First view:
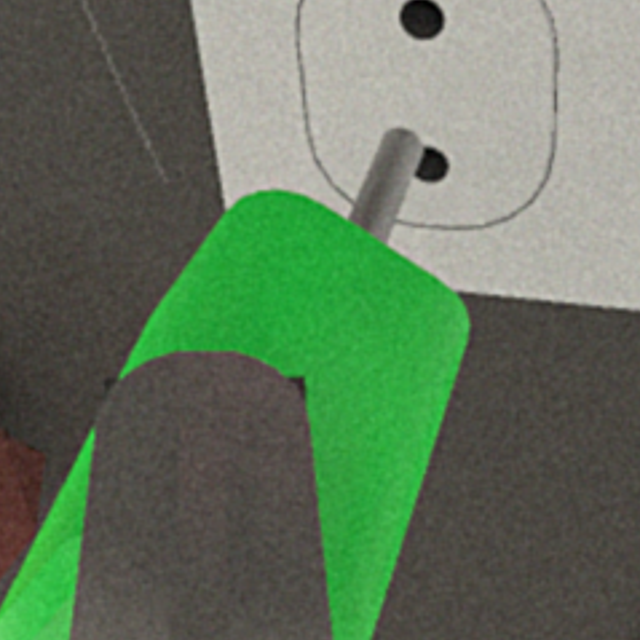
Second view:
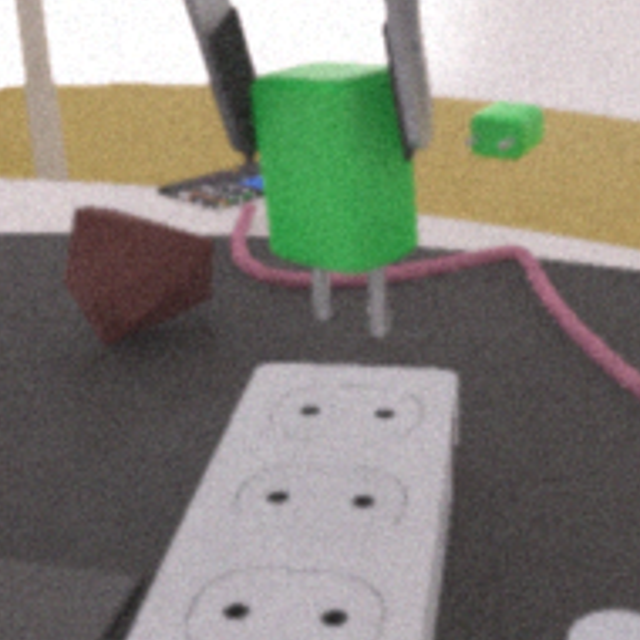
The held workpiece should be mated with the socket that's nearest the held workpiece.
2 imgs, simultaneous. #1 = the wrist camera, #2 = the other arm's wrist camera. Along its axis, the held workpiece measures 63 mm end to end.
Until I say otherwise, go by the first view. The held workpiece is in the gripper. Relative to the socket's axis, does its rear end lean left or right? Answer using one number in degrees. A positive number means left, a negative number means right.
-1

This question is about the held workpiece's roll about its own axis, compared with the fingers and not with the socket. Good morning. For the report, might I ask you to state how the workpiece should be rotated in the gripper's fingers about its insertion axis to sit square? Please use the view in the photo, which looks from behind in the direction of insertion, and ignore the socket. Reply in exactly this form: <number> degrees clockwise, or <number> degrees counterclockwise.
28 degrees counterclockwise

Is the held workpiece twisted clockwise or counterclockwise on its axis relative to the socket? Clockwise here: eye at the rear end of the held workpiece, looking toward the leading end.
clockwise

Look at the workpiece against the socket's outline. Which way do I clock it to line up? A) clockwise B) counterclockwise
B

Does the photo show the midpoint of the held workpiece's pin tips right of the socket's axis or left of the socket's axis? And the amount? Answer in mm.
left, 2.2 mm

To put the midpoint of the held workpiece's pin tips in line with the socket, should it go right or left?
right

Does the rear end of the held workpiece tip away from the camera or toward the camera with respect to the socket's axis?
away

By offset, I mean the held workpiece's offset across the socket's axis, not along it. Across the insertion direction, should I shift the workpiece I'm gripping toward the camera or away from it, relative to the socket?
I should shift it away from the camera.

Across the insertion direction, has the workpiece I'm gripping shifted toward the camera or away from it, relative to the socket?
It has shifted toward the camera.
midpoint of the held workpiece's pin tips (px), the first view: (356, 199)
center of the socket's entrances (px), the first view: (425, 94)
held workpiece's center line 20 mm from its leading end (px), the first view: (301, 328)
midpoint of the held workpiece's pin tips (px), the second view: (351, 325)
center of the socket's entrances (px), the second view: (347, 412)
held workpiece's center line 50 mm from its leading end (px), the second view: (332, 125)
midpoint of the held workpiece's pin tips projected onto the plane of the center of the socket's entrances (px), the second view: (354, 409)
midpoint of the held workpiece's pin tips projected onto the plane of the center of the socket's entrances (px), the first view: (410, 81)

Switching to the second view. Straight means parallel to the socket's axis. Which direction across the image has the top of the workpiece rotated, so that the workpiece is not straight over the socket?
Left

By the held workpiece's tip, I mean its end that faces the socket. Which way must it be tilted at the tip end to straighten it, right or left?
left
